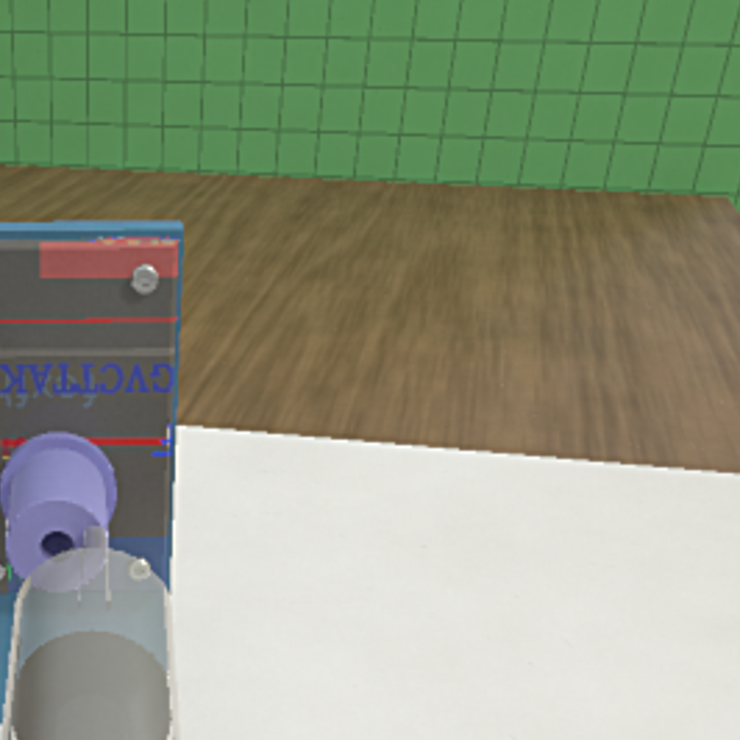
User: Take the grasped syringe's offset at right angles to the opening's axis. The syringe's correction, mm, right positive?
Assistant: -6.2 mm

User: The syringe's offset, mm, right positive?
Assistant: 6.2 mm

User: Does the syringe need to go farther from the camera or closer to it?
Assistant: Farther from the camera, by 2.1 mm.

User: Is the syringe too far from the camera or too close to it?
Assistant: Too close to the camera, by 2.1 mm.

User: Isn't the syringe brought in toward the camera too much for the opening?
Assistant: Yes

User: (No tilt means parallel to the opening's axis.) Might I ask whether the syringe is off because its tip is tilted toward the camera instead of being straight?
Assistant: Yes

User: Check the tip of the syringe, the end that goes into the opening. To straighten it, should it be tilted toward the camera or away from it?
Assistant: Away from it

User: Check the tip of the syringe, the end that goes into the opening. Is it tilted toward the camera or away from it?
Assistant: Toward the camera
